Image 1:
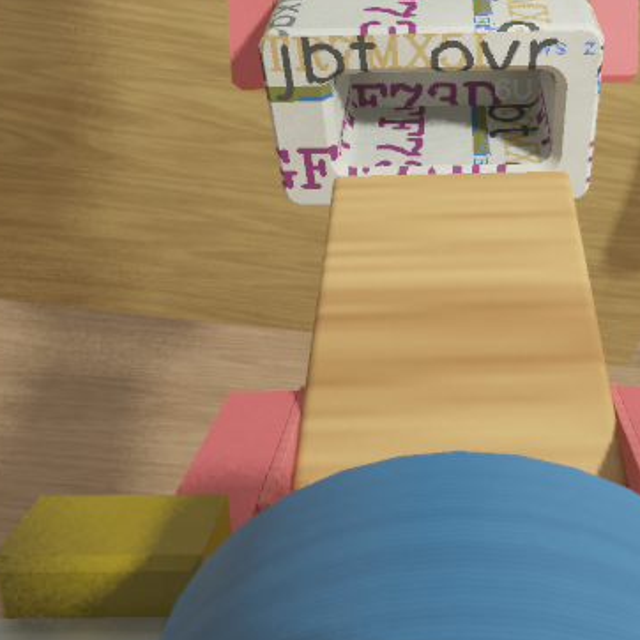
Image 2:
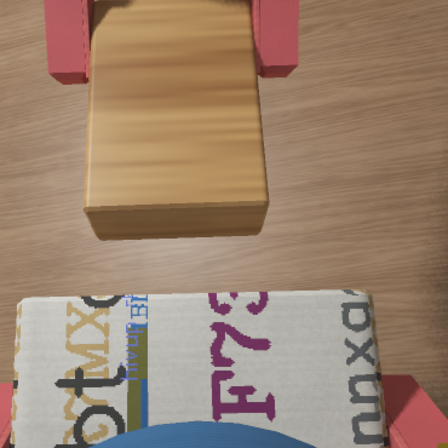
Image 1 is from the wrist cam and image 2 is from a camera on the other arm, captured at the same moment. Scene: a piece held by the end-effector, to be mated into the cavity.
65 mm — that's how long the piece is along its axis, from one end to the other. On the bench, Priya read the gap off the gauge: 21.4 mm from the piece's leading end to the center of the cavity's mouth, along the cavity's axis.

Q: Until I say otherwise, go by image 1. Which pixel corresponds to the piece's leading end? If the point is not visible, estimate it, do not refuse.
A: (451, 209)
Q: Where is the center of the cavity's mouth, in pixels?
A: (444, 125)
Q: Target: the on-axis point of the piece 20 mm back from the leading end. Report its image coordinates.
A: (453, 291)
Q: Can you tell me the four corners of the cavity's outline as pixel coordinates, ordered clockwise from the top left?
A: (328, 78), (558, 73), (551, 168), (340, 172)
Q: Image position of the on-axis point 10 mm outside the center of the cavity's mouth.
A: (444, 151)
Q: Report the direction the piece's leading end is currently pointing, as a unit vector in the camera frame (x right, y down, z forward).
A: [-0.01, -0.67, 0.74]
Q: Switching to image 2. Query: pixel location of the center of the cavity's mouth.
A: (183, 306)
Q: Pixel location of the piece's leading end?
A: (177, 224)
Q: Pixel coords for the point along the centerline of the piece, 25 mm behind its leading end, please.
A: (175, 138)
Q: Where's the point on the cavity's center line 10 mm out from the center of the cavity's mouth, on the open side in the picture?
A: (182, 264)
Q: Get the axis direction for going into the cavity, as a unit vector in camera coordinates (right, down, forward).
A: [0.02, 0.97, -0.24]
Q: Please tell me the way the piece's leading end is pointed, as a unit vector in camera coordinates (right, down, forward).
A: [0.02, 0.93, -0.36]
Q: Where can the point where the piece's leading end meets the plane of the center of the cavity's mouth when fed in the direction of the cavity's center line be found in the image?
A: (179, 309)
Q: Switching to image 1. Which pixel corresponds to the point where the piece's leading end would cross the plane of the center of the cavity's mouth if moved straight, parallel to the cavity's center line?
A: (450, 148)
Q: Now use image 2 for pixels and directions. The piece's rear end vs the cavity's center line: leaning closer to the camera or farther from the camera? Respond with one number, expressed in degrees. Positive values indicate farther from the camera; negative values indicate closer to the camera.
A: 7
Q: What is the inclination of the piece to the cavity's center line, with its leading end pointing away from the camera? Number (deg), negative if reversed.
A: -7
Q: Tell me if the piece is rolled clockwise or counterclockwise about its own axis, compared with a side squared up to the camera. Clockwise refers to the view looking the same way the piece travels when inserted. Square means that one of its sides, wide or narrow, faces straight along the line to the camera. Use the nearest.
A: clockwise
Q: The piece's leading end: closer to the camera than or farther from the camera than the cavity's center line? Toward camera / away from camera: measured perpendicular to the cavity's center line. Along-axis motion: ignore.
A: farther
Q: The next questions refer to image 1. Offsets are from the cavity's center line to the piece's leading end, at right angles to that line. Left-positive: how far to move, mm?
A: 1.3 mm
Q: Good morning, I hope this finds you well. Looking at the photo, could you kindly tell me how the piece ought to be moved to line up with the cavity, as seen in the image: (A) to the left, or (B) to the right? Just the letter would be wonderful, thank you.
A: A
